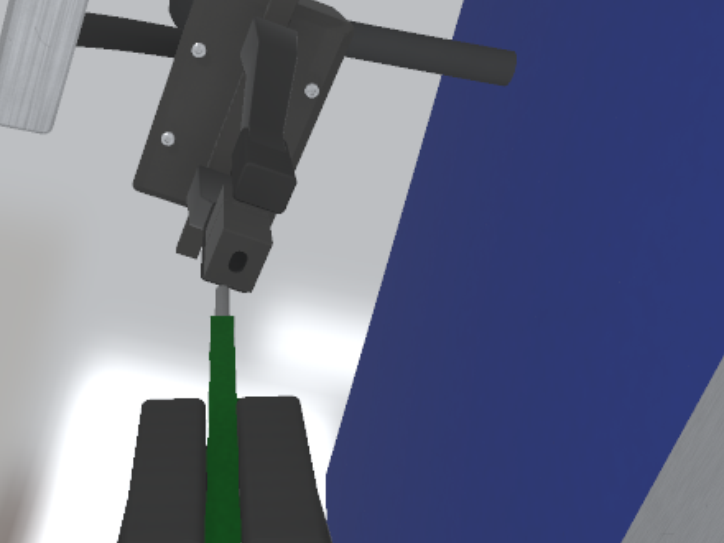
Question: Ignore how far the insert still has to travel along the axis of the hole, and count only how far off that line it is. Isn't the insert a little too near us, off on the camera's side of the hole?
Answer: No
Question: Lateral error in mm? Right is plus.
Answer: -3.3 mm
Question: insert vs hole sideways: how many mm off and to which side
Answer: 3.3 mm, left
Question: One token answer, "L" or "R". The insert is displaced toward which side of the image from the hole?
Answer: L
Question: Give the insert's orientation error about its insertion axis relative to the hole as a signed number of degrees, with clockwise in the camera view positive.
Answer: -21°
